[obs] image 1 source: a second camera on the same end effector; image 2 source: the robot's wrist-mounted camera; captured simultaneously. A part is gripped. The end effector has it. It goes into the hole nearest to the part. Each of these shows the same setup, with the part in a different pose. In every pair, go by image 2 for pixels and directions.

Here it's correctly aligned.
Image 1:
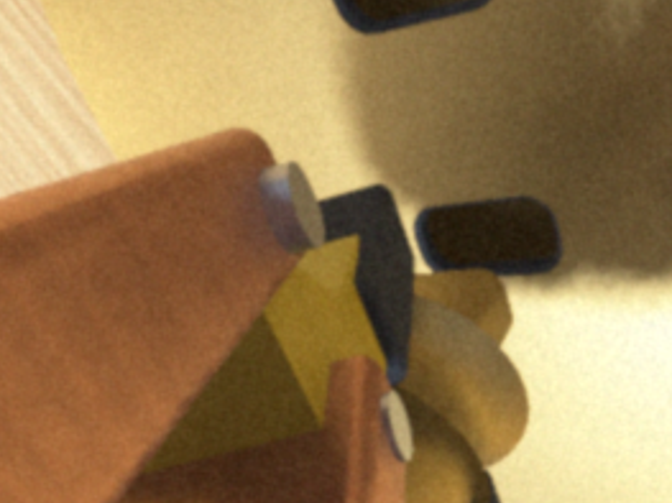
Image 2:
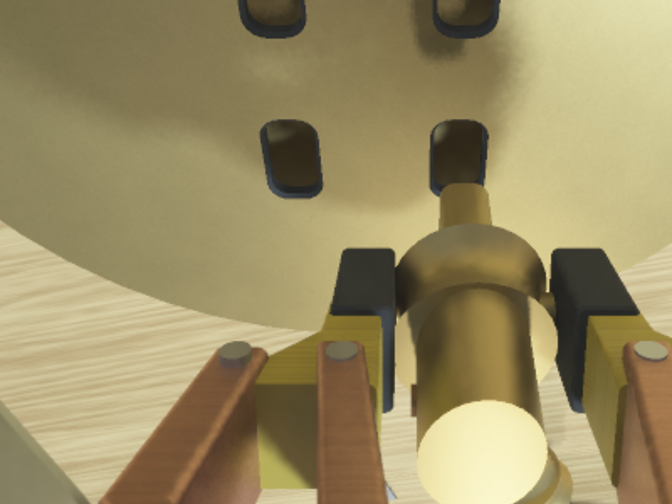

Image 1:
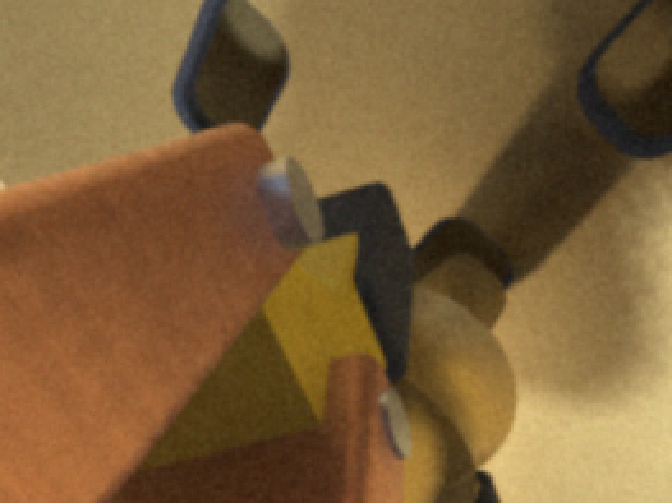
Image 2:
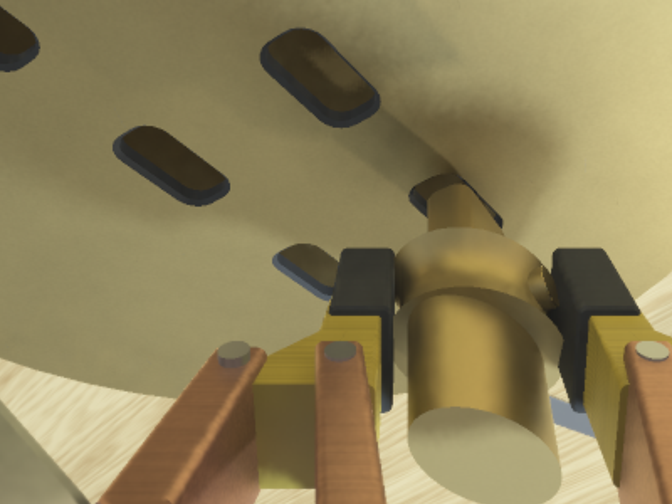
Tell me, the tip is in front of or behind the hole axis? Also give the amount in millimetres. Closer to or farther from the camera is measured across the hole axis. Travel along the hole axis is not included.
In front, 1.0 mm
